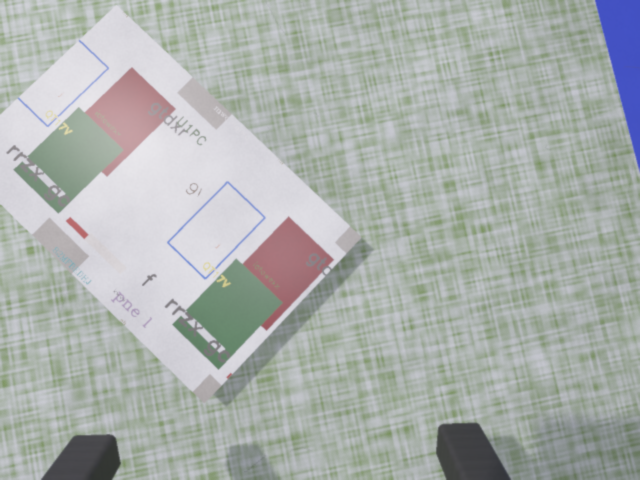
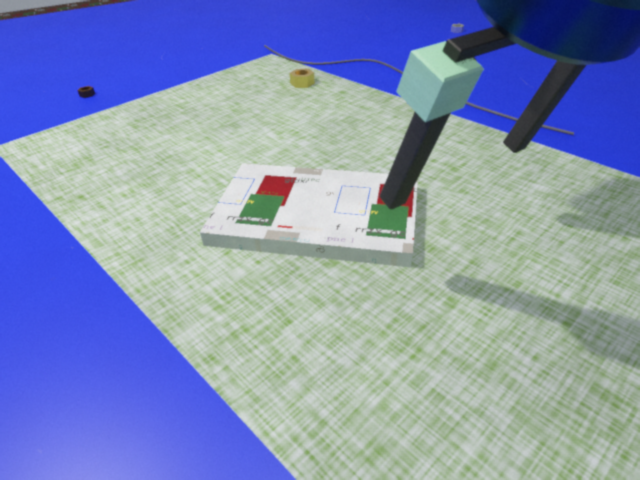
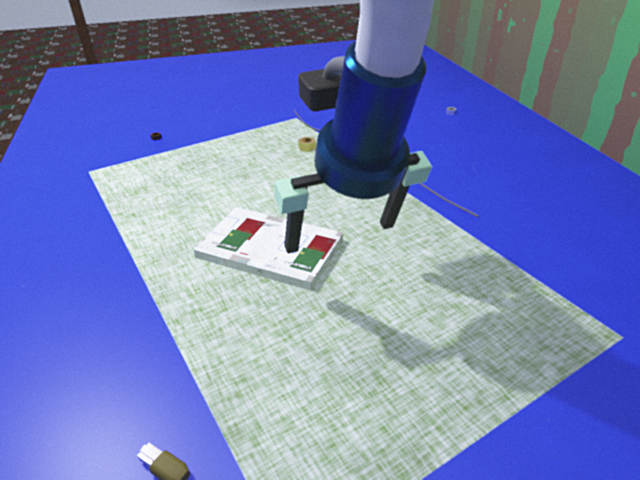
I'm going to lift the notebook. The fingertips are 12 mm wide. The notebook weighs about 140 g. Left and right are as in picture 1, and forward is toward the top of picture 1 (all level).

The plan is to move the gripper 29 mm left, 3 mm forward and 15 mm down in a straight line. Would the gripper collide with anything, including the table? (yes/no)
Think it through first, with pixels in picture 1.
Path of the gripper's tip: [279, 443] to [196, 412]
Height above the table: 60 mm to 44 mm
Nothing is in the way.
Answer: no
